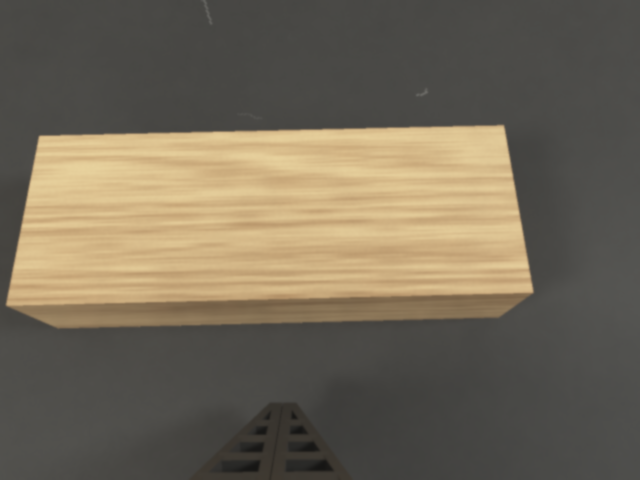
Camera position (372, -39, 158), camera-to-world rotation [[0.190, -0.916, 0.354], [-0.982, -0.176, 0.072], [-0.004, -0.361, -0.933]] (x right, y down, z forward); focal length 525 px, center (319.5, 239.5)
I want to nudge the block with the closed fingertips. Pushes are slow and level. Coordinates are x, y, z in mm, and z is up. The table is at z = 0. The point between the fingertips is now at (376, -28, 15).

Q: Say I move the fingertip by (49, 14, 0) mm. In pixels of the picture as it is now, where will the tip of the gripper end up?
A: (271, 234)

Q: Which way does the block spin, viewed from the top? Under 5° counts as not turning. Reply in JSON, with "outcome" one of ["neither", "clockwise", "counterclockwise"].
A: {"outcome": "neither"}

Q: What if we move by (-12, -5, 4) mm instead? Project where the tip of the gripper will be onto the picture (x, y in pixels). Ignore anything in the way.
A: (292, 469)
